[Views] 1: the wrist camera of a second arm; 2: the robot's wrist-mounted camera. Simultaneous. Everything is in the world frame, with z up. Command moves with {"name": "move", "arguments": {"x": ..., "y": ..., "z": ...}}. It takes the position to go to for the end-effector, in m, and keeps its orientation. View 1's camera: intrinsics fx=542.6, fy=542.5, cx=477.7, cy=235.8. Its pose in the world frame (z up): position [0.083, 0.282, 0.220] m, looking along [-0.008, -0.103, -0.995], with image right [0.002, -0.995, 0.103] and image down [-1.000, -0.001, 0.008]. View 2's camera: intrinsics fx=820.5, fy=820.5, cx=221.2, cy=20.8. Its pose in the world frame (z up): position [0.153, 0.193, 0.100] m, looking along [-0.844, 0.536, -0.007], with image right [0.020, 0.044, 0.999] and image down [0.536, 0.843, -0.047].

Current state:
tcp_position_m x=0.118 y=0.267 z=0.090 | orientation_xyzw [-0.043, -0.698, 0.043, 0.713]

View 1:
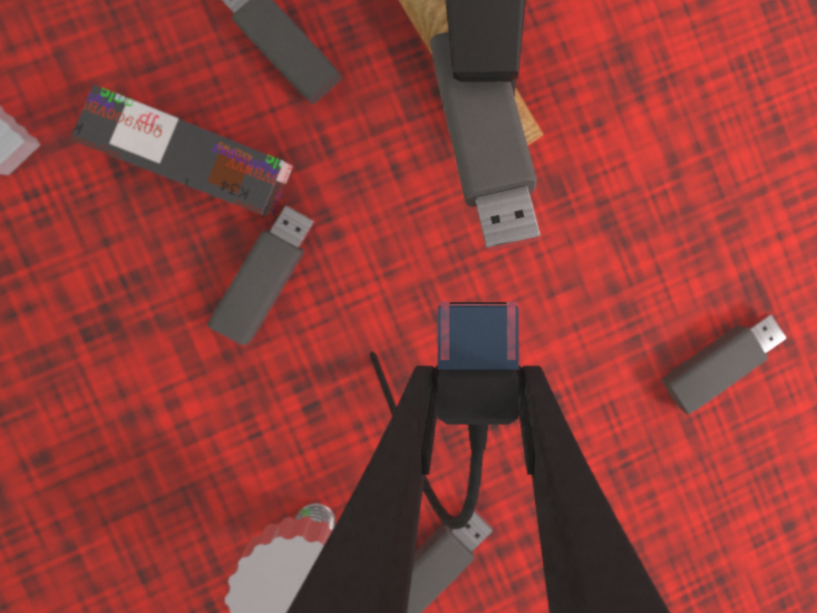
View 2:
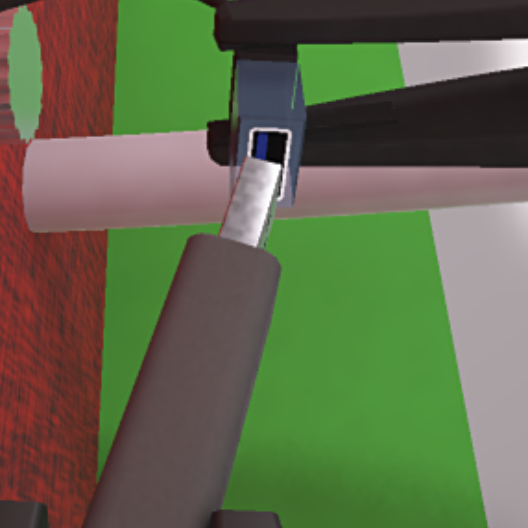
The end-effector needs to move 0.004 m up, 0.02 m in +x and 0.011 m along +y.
{"name": "move", "arguments": {"x": 0.138, "y": 0.278, "z": 0.094}}

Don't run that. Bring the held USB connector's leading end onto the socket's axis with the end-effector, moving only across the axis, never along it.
{"name": "move", "arguments": {"x": 0.118, "y": 0.275, "z": 0.091}}
